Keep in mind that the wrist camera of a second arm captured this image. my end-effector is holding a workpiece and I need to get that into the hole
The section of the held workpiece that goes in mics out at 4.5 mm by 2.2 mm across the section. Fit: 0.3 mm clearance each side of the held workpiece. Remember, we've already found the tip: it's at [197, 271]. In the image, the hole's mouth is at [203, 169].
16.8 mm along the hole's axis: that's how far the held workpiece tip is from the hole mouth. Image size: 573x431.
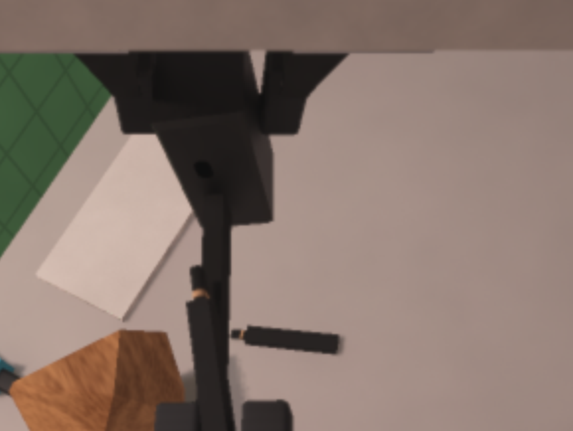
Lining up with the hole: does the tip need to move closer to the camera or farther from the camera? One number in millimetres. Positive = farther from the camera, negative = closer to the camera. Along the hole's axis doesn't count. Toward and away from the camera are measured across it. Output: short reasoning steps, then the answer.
Tip at [197, 271], hole at [203, 169]
Gap along the axis ≈ 16.8 mm
Pushed straight in, it lands at [201, 181]
Its miss has a component of 12.2 px farther from the camera
Scale that way ≈ 3.24 px/mm
Offset = 12.2 / 3.24 = 3.8 mm
Answer: -3.8
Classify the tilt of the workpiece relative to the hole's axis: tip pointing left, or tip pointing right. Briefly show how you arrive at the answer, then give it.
Tip at [197, 271]
20 mm back along its center line: [213, 385]
If it were straight, that would be at [193, 388]
The difference has a component of 20.0 px right
At about 6.44 px/mm, that's 20.0 / 6.44 = 3.1 mm
Its rear end leans asin(3.1 / 20) = 9° that way, so its tip points left
Answer: left
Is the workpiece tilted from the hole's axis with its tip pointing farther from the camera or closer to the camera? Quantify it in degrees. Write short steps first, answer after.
If it were straight, the workpiece would be seen about 65° from end-on
It's seen about 63° from end-on
Its rear end leans 65 - 63 = 2° closer to the camera, so its tip points farther from the camera
Answer: farther, 2°
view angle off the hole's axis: 57°
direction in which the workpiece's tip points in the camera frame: [-0.12, -0.93, 0.36]
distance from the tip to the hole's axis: 3.8 mm
